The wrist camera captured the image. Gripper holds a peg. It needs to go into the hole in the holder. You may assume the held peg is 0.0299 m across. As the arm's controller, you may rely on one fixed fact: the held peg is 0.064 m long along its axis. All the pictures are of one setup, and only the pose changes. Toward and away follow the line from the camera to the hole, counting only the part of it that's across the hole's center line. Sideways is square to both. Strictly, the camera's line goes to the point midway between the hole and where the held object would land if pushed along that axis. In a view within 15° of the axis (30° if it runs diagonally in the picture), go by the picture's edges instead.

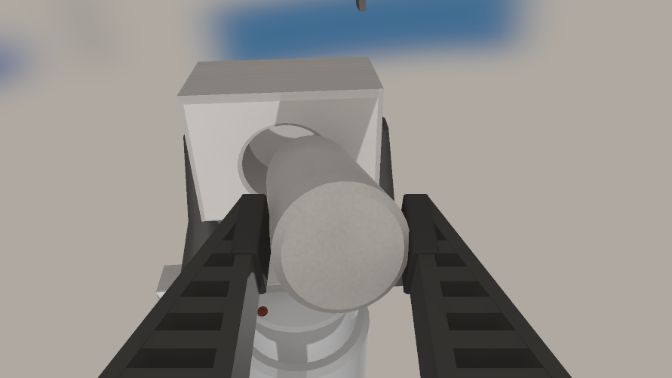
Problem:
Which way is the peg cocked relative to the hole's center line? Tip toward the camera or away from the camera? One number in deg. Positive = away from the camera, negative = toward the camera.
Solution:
16

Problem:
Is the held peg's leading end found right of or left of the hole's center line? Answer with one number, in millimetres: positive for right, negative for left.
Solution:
7.9

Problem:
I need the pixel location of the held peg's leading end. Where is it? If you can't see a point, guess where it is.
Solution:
(310, 177)

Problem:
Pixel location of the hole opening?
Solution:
(287, 168)

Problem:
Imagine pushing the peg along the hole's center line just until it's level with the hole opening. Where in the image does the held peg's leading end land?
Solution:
(310, 170)

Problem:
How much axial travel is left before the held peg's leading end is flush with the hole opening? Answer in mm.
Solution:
5.2 mm

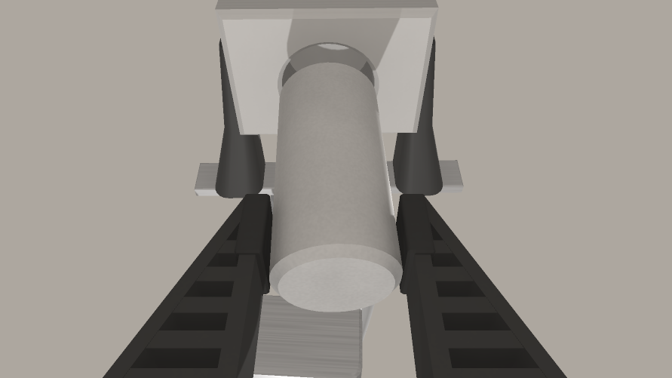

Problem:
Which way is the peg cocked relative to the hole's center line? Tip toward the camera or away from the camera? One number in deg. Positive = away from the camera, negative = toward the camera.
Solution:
-3

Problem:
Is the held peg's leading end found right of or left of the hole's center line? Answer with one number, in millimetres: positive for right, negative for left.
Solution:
-0.2

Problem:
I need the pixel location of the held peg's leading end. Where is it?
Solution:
(327, 98)

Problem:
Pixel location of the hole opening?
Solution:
(328, 87)

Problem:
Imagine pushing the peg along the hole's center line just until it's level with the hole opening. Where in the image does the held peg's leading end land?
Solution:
(327, 76)

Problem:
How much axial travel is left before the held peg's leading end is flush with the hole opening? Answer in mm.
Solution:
12.0 mm

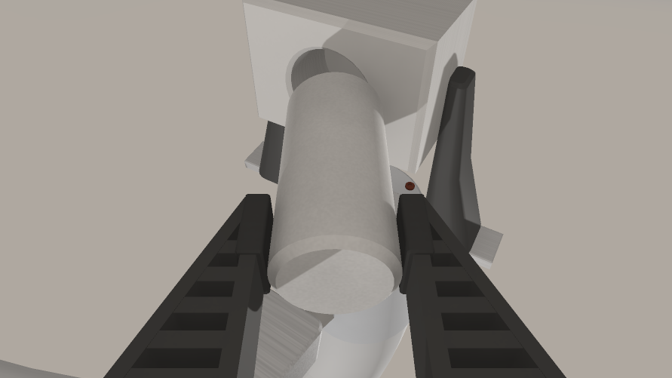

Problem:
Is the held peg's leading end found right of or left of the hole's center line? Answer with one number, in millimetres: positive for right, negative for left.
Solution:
4.8

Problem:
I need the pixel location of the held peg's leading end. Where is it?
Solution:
(334, 109)

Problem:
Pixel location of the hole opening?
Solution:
(328, 95)

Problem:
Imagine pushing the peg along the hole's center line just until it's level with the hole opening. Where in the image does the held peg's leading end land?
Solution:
(344, 99)

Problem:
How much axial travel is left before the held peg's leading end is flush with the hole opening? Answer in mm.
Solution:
6.5 mm

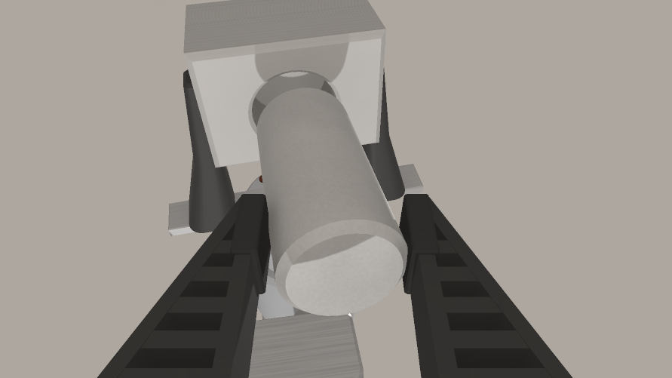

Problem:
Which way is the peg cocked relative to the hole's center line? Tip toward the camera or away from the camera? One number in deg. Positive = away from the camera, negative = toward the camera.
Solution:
7

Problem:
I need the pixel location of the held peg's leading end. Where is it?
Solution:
(302, 127)

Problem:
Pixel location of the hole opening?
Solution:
(295, 112)

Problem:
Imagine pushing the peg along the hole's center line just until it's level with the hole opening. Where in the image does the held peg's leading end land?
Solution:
(294, 96)

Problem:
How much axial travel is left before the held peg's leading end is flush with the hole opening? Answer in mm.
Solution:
18.2 mm
